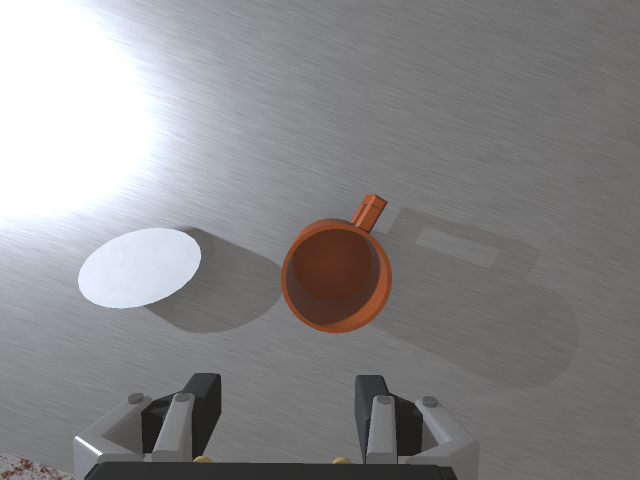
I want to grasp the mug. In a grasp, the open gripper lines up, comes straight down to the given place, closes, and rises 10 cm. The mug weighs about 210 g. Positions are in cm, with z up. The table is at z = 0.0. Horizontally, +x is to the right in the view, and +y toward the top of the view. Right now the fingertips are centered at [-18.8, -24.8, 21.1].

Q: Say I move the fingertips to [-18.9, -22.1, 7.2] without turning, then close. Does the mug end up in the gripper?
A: Yes

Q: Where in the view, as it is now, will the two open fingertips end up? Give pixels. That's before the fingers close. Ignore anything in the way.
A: [266, 263] and [334, 263]

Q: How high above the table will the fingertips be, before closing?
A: 7.2 cm
